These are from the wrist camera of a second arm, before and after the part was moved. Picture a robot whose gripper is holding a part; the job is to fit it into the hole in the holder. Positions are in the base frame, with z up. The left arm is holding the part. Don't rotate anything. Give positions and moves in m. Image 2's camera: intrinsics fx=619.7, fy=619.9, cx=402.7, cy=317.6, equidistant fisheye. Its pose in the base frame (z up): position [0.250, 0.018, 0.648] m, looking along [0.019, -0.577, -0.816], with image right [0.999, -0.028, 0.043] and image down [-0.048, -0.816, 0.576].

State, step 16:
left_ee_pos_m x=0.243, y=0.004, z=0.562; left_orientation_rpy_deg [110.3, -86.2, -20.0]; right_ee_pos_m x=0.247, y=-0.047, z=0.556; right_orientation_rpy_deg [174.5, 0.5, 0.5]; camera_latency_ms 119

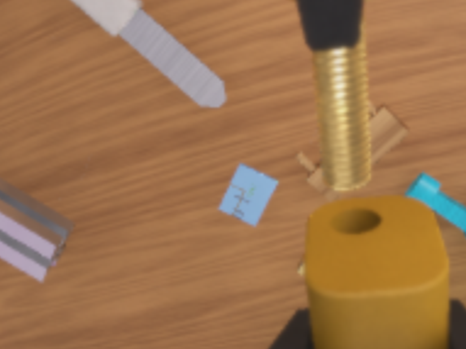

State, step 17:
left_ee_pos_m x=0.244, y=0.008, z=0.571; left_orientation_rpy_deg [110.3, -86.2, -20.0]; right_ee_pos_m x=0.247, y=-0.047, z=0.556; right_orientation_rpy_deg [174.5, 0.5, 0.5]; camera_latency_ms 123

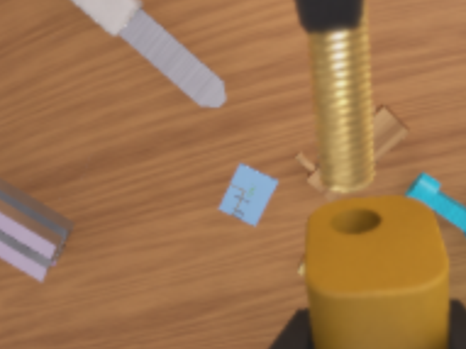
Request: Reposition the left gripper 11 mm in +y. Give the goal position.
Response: x=0.244, y=0.019, z=0.571
